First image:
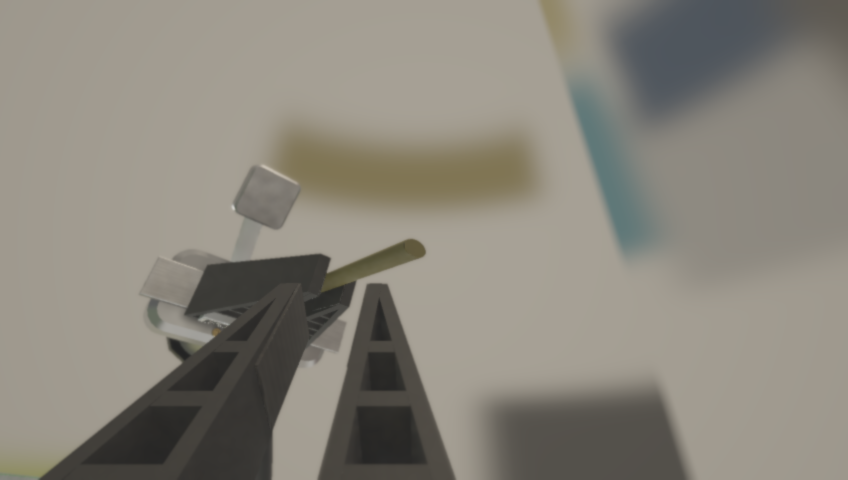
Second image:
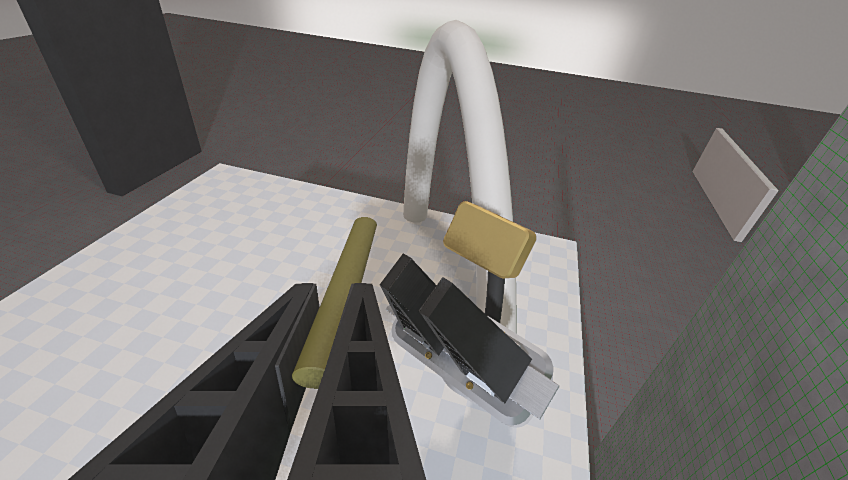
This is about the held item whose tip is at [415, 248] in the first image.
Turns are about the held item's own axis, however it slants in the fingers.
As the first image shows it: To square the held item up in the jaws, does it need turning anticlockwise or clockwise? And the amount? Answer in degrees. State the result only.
4.7° clockwise

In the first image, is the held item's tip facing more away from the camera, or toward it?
toward

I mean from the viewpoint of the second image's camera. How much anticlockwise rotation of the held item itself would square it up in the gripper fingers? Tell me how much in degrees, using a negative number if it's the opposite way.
4.7

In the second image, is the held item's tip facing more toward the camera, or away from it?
away
